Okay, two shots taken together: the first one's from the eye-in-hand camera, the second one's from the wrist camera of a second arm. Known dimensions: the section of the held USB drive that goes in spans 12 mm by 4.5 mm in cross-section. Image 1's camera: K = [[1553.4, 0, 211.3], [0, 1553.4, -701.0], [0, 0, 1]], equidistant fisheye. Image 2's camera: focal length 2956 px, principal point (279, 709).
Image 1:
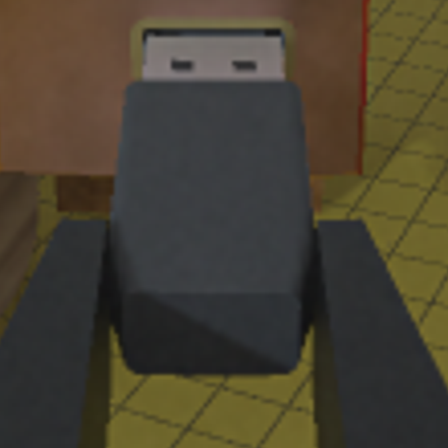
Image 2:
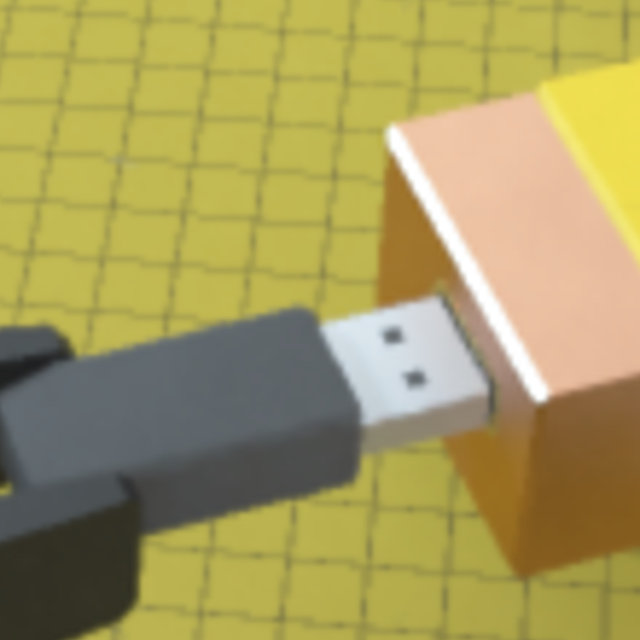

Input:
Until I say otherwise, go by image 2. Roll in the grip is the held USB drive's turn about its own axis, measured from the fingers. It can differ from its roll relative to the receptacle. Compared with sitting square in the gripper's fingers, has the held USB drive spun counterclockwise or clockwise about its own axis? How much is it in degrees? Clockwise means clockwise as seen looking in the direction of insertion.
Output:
0.0°

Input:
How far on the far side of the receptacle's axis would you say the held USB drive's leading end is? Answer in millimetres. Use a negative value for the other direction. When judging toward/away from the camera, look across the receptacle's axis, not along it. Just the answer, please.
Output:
0.2

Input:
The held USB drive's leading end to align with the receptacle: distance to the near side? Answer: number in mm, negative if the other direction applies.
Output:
0.2
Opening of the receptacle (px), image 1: (213, 52)
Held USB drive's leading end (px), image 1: (213, 56)
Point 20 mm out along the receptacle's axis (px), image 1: (213, 172)
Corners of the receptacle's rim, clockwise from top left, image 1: (141, 27), (284, 27), (283, 76), (142, 76)
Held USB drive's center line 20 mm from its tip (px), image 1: (212, 176)
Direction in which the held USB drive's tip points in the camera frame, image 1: [0.01, -0.02, 1.00]
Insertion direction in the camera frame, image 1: [0.00, -0.02, 1.00]
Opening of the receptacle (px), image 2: (465, 357)
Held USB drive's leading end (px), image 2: (463, 360)
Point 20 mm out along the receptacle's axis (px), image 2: (247, 412)
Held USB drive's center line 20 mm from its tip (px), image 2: (245, 414)
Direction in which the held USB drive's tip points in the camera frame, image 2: [0.94, -0.26, 0.23]
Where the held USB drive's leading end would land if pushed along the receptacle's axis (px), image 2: (465, 360)
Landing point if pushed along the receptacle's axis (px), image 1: (213, 55)
